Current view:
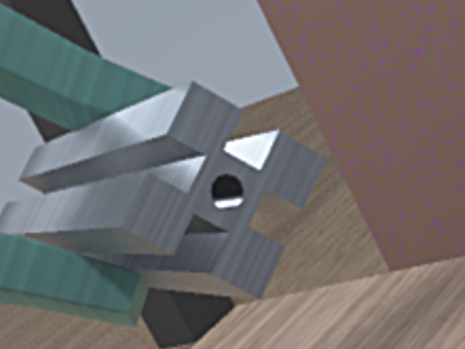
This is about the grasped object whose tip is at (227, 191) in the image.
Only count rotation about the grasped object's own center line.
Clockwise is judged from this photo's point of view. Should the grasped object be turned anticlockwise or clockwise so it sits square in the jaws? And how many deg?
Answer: 7° anticlockwise
